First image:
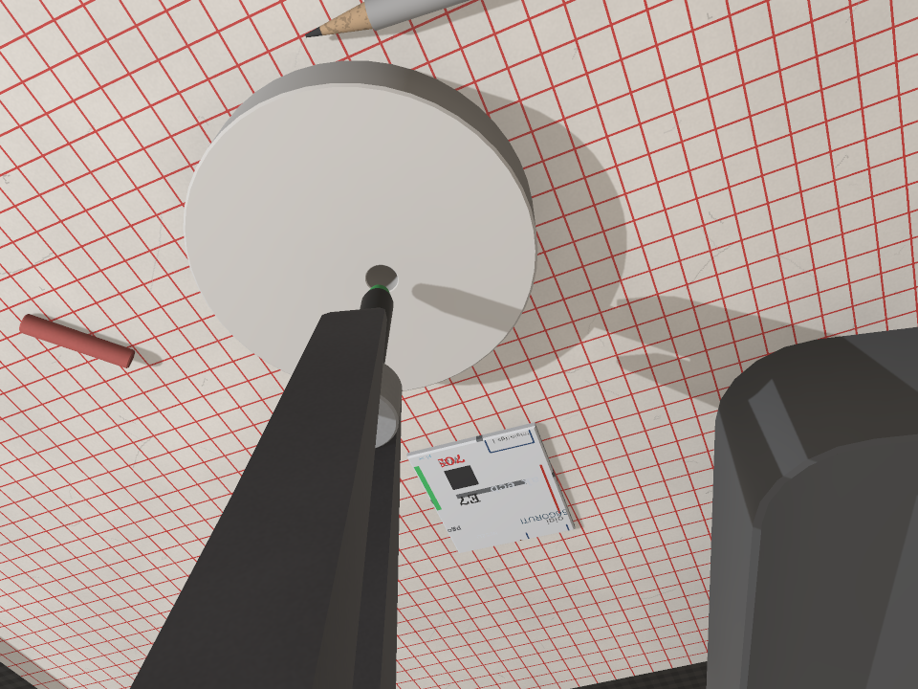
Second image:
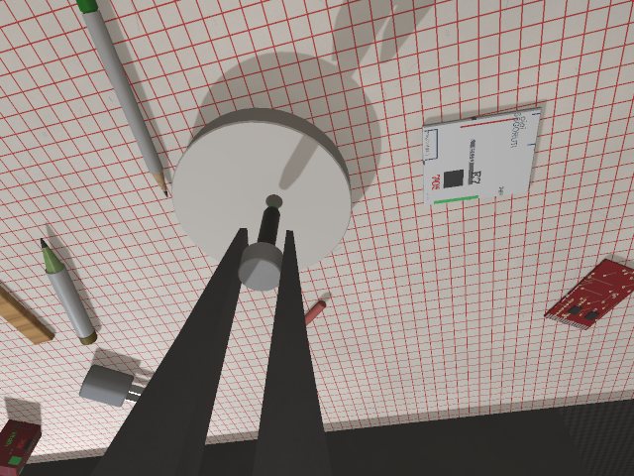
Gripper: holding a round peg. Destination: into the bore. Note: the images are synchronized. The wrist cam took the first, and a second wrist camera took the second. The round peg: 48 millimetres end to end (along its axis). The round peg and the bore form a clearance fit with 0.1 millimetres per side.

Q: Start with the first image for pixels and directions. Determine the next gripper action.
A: It's lined up and straight, so guide it straight in.
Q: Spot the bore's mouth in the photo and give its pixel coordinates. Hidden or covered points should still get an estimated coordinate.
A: [381, 279]
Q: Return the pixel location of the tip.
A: [379, 293]
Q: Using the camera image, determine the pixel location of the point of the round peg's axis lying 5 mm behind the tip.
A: [377, 304]
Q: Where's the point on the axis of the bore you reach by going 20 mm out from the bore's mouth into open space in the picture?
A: [373, 323]
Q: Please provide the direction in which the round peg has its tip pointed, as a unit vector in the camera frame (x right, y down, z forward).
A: [0.02, -0.60, 0.80]
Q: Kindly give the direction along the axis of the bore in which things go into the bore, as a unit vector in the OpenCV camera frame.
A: [0.02, -0.60, 0.80]
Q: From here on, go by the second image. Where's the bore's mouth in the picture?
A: [274, 201]
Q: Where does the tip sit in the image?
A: [272, 209]
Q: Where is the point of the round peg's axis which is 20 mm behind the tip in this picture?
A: [268, 233]
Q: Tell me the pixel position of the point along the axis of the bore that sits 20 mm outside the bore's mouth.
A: [269, 224]
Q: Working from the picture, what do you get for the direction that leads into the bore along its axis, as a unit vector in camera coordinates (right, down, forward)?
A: [0.02, -0.60, 0.80]
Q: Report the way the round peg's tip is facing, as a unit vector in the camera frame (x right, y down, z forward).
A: [0.02, -0.60, 0.80]
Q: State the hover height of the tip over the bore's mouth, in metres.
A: 0.0067
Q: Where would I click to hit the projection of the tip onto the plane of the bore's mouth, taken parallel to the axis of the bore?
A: [274, 201]
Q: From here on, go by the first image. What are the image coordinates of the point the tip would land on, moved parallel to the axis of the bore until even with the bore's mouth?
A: [382, 279]
